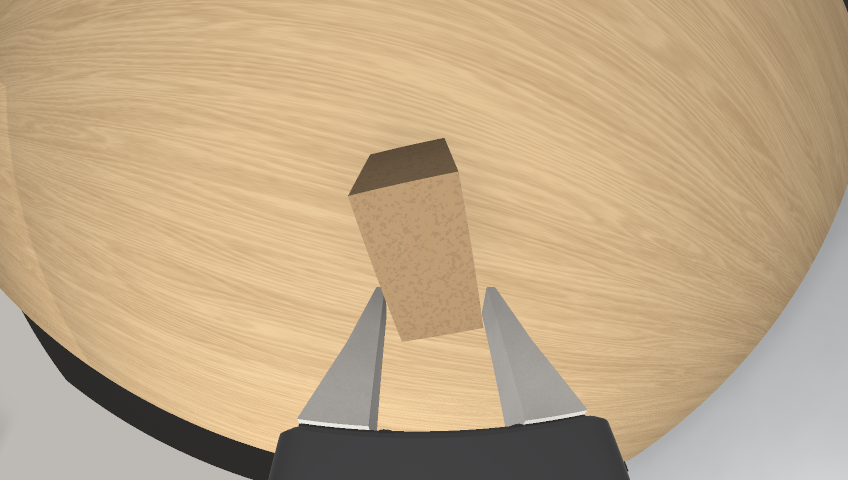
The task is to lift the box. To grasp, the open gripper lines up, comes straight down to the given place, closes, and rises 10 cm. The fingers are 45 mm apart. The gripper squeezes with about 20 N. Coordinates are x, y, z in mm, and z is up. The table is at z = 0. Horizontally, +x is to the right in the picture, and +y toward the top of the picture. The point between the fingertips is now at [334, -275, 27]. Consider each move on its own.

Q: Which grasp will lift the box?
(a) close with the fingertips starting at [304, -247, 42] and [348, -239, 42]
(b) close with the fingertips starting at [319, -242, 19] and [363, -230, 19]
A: (a)

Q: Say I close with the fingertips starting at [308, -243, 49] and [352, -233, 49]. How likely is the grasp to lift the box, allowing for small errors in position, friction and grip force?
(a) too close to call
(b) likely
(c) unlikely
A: a

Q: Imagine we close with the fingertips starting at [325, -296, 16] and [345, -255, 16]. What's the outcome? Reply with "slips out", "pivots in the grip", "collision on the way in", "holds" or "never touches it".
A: collision on the way in
